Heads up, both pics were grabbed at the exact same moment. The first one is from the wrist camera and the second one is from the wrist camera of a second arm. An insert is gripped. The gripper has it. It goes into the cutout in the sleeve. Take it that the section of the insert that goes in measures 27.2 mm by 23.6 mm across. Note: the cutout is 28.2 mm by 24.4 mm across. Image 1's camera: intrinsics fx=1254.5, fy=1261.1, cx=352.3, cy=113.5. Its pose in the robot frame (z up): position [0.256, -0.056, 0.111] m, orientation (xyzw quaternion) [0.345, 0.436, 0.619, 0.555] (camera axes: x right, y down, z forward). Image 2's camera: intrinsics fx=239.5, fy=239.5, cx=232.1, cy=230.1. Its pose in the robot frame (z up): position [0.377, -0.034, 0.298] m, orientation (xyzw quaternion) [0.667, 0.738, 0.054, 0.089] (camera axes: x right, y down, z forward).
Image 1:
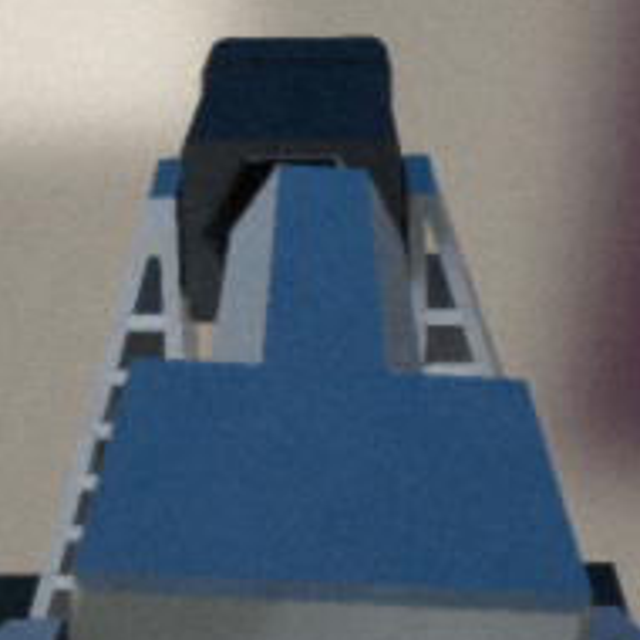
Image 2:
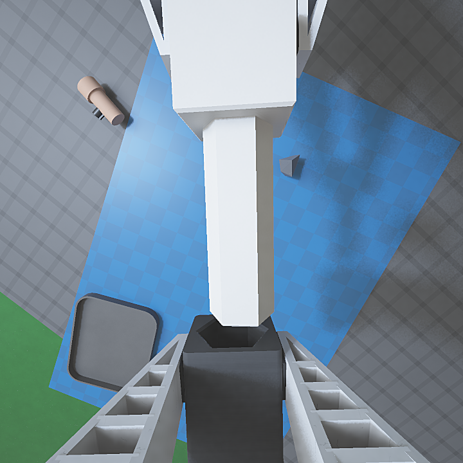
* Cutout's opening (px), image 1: (292, 232)
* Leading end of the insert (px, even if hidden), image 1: (317, 235)
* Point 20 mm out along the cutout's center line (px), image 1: (289, 280)
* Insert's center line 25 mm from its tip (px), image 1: (317, 306)
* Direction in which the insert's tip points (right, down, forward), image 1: [-0.03, -0.30, 0.95]
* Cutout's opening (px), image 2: (232, 329)
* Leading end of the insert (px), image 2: (241, 312)
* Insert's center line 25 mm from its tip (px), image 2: (240, 254)
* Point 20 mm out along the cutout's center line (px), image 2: (230, 282)
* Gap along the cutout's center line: 6.4 mm
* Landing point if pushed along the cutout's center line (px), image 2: (242, 327)
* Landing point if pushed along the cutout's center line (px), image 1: (317, 221)
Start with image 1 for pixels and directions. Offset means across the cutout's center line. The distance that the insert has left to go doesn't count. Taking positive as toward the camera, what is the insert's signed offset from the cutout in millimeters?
+2.1 mm
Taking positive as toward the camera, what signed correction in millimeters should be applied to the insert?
-2.1 mm
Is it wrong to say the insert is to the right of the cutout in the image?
No
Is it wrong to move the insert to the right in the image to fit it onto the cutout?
Yes
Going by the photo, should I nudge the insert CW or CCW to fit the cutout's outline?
Nudge it 4.8° CCW.
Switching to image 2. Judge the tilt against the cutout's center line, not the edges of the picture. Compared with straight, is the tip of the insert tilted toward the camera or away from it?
The tip is tilted 2.4° away from the camera.
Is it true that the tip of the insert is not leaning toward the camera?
Yes
